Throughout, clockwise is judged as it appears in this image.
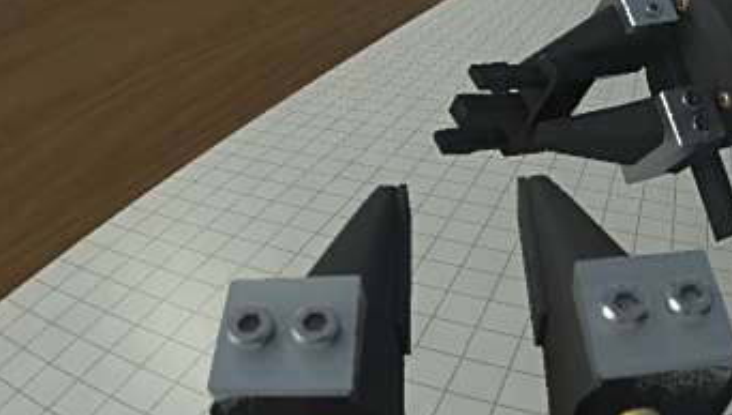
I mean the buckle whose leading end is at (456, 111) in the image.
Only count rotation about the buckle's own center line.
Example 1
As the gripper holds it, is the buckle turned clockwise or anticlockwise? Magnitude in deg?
19 degrees anticlockwise
